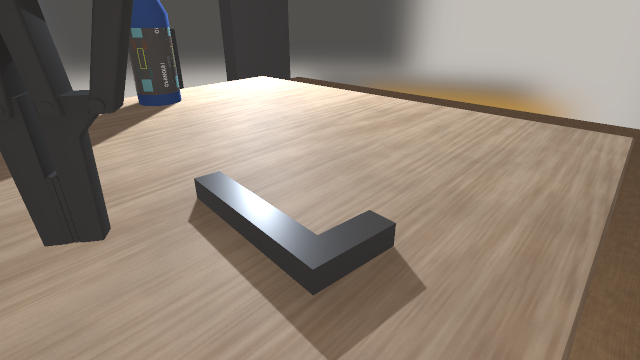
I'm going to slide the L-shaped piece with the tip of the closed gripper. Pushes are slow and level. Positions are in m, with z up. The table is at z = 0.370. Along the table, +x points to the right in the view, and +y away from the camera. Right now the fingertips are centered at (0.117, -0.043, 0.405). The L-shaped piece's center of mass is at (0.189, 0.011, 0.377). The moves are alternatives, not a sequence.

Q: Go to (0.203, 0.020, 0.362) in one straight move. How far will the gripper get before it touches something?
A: About 0.067 m

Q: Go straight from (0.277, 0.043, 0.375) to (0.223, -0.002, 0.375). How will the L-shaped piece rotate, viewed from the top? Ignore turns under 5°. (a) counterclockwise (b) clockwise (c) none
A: b

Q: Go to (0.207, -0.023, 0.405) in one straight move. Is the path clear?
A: Yes

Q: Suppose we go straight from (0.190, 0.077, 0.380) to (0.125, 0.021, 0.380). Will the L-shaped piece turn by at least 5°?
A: Yes

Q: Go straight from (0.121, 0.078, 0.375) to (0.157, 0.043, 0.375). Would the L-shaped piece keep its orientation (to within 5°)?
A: Yes.

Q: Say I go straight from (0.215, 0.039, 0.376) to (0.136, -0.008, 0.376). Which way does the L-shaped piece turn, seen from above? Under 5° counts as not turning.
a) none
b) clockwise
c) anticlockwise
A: c

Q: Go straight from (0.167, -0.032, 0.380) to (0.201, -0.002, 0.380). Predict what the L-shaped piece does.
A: It slides, and turns counterclockwise by about 20° (seen from above).

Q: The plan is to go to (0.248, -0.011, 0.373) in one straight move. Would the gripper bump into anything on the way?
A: Yes.

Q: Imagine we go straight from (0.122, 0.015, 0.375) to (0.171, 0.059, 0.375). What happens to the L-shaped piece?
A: It slides, and turns clockwise by about 30° (seen from above).

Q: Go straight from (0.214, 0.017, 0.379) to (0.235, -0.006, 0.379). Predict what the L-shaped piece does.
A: It slides, and turns clockwise by about 10° (seen from above).
